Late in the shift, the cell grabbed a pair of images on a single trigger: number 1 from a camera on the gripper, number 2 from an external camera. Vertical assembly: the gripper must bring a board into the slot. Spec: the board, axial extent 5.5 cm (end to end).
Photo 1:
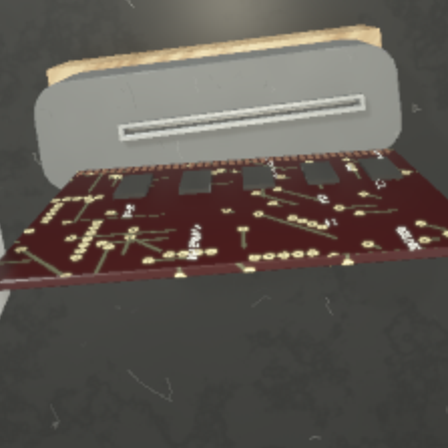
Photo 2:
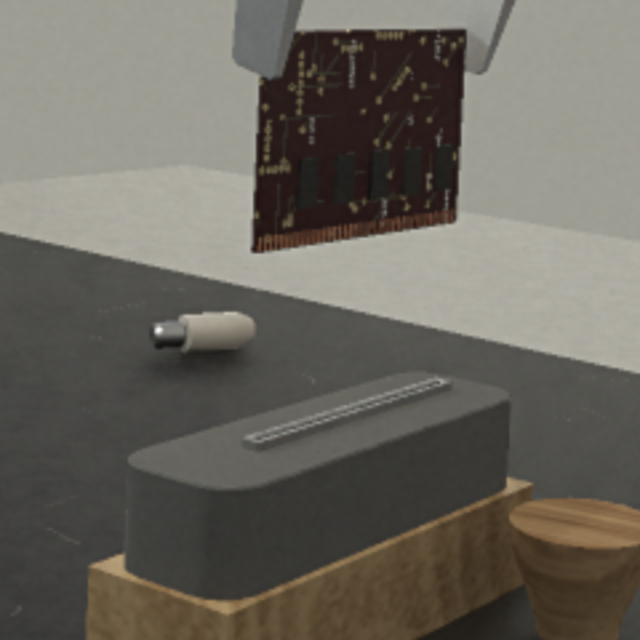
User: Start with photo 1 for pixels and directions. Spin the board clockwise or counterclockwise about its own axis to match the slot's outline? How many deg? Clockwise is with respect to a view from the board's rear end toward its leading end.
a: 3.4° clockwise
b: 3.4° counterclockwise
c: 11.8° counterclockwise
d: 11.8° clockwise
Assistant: b
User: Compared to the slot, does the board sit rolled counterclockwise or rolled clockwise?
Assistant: clockwise
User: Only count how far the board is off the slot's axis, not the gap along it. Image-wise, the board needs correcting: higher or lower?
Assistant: Higher
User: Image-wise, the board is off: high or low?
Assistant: Low
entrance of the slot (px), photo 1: (242, 117)
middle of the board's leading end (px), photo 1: (236, 162)
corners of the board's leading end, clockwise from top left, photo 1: (85, 169), (385, 148), (385, 154), (86, 176)
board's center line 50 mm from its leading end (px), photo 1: (240, 253)
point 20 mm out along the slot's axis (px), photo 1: (243, 131)
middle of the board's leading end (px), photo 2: (360, 237)
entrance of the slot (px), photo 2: (354, 407)
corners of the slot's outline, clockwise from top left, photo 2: (255, 436), (435, 380), (441, 382), (261, 438)
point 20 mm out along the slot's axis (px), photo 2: (358, 333)
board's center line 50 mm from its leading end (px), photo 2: (370, 47)
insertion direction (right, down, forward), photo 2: [-0.05, 1.00, 0.06]
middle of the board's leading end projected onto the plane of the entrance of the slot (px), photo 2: (351, 410)
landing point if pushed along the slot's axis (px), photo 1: (235, 121)
